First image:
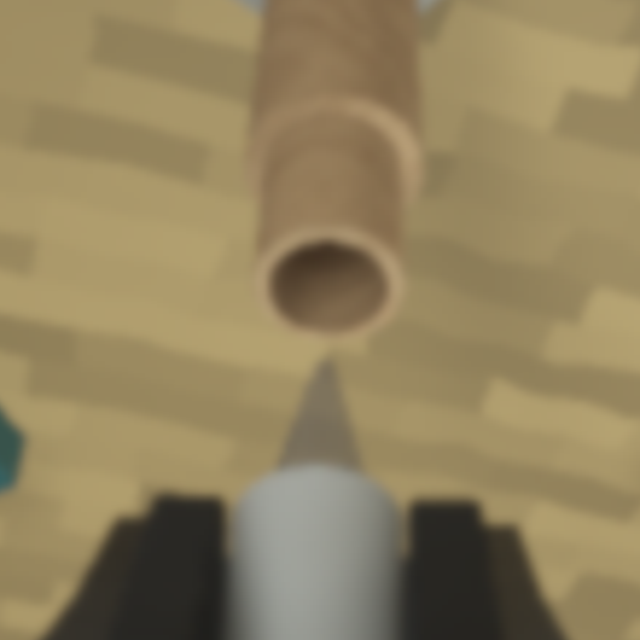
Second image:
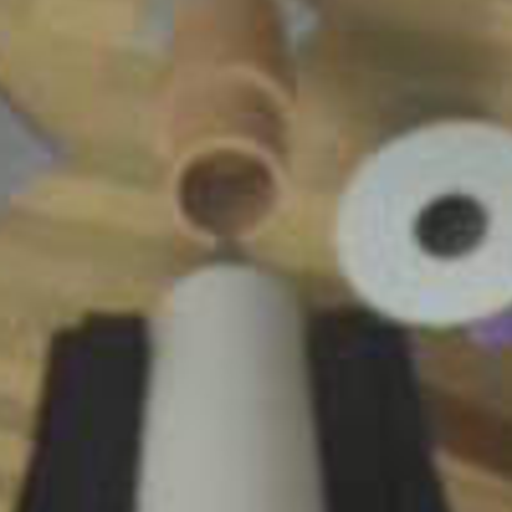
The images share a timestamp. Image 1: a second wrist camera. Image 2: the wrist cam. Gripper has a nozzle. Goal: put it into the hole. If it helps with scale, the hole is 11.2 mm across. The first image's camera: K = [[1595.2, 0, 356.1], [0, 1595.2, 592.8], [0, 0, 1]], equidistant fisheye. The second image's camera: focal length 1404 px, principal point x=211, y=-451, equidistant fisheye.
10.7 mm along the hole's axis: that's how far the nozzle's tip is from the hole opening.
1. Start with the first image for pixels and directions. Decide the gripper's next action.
It's lined up and straight, so push it straight in.
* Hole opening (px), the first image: x=328, y=287
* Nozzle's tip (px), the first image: x=324, y=365
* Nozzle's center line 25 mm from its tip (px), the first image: x=315, y=592
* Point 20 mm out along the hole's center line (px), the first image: x=321, y=444
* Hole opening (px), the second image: x=227, y=193
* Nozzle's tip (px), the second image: x=228, y=239
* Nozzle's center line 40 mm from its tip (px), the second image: x=230, y=465
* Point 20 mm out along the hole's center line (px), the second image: x=228, y=279
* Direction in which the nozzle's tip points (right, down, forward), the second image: [0.01, 0.01, 1.00]
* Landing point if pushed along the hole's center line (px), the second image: x=227, y=195
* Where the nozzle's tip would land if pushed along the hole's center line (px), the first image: x=328, y=285
